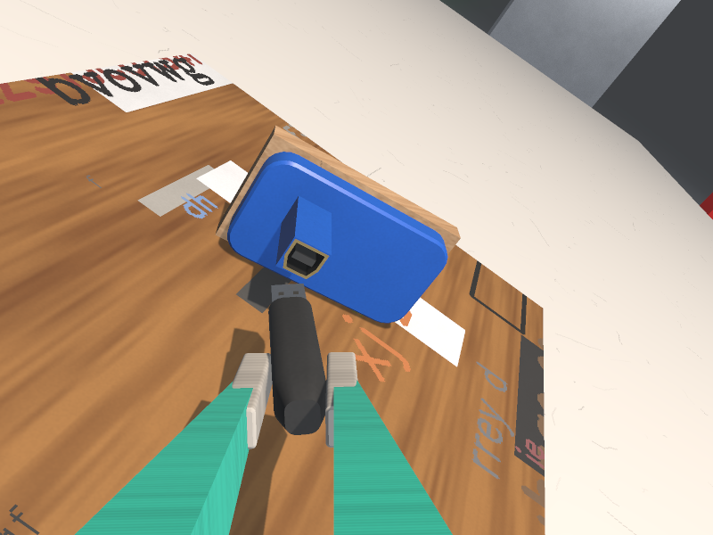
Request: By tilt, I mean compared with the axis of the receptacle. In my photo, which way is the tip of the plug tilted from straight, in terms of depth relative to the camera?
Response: Away from the camera
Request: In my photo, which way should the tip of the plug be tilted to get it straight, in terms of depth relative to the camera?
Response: Toward the camera
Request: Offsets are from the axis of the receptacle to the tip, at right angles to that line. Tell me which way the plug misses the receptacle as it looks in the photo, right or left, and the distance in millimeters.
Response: Left, 3.2 millimeters
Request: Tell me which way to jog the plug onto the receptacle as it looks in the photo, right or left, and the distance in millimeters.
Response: Right, 3.2 millimeters
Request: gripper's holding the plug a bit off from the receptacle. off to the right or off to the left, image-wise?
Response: to the left
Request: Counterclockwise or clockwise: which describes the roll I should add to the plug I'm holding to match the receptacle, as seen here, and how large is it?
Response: Clockwise, 31°.
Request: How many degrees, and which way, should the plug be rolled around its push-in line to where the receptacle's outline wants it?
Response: 31° clockwise.
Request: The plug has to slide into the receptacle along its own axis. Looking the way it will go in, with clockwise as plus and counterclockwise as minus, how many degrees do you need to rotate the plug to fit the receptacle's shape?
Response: +31°
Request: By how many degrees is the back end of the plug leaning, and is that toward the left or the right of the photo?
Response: 5°, toward the right.
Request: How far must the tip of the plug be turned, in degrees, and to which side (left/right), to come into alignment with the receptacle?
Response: 5 degrees, right
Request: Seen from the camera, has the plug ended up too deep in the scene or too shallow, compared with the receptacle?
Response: Too deep
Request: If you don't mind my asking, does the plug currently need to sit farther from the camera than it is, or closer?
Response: closer
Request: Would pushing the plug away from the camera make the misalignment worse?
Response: Yes
